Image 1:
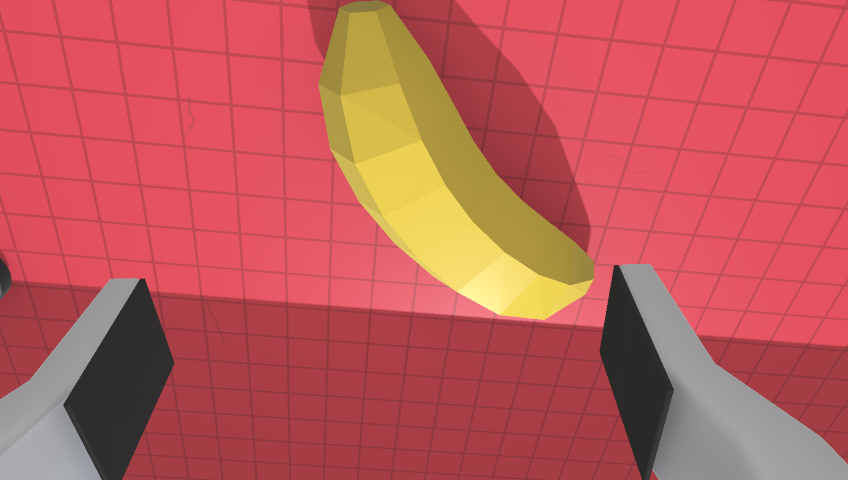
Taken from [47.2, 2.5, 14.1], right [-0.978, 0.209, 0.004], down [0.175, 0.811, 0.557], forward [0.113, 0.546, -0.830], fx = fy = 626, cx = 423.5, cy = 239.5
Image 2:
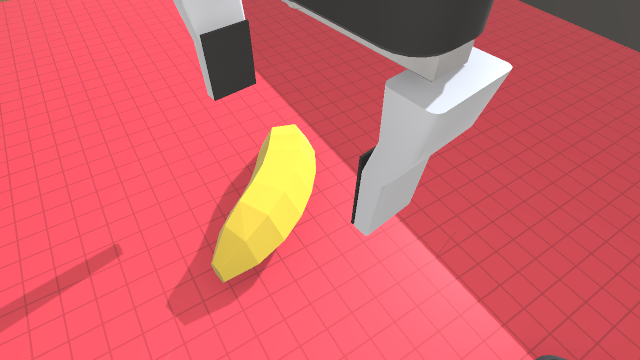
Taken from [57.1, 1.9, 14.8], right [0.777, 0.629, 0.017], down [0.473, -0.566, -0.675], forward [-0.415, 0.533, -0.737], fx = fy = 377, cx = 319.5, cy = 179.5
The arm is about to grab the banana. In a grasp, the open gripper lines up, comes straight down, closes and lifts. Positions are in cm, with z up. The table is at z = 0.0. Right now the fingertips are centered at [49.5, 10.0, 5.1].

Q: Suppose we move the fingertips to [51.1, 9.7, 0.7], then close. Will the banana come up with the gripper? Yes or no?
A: No

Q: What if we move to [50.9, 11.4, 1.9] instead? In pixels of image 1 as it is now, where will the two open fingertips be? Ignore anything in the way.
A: [180, 288] and [522, 278]

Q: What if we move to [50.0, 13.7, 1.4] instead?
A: [252, 334] and [563, 326]

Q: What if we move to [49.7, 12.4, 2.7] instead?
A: [232, 330] and [581, 321]

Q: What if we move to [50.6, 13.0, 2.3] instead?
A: [212, 344] and [544, 336]
